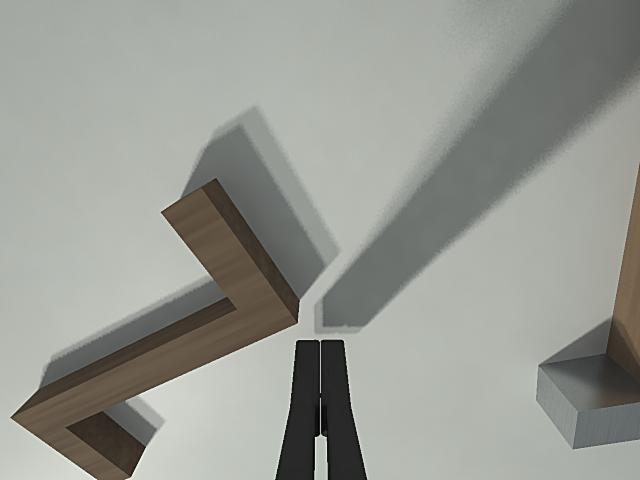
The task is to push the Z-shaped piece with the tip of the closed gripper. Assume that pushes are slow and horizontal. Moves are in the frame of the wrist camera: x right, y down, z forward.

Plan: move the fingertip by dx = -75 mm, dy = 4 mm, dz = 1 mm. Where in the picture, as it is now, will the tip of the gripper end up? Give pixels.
[163, 361]

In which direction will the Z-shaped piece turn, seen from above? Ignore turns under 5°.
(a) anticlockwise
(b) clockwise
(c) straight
a

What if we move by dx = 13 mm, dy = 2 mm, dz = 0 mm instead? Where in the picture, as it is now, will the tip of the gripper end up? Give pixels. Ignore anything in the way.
[348, 358]

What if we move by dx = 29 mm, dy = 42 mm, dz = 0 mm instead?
[381, 442]
